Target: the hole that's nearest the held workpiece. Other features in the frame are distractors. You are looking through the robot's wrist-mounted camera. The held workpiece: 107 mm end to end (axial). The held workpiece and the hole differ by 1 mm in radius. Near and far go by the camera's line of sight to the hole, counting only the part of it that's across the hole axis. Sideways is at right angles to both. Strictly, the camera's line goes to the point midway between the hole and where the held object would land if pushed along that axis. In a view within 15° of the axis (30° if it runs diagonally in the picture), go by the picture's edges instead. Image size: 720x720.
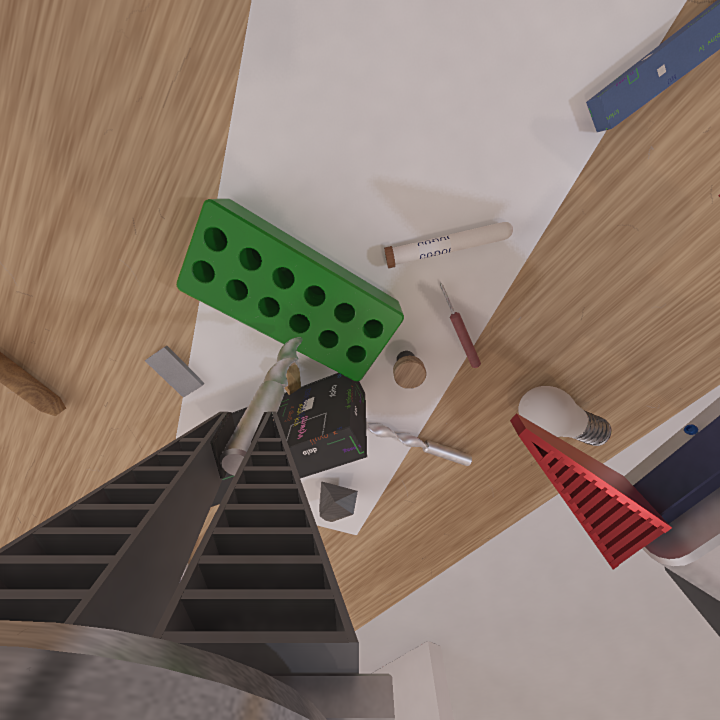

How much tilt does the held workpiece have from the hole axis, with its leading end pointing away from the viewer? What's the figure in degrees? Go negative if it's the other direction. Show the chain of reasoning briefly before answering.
If it were straight, the held workpiece would be seen about 27° from end-on
It's seen about 25° from end-on
Its rear end leans 27 - 25 = 2° toward the viewer, so its leading end points away from the viewer
Answer: 2
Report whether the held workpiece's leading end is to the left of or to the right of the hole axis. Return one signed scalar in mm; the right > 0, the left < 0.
2.1
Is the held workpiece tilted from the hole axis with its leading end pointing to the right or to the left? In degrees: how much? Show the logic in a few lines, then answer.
Leading end at [294, 342]
50 mm back along its center line: [276, 381]
If it were straight, that would be at [276, 385]
The difference has a component of 1.7 px to the left
At about 2.09 px/mm, that's 1.7 / 2.09 = 0.8 mm
Its rear end leans asin(0.8 / 50) = 1° that way, so its leading end points to the right
Answer: right, 1 deg
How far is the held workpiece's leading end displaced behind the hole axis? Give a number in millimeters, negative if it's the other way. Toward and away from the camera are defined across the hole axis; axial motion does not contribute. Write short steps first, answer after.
Leading end at [294, 342], hole at [299, 323]
Gap along the axis ≈ 22.2 mm
Pushed straight in, it lands at [300, 329]
Its miss has a component of 4.8 px away from the viewer
Scale that way ≈ 1.33 px/mm
Offset = 4.8 / 1.33 = 3.6 mm
Answer: 3.6
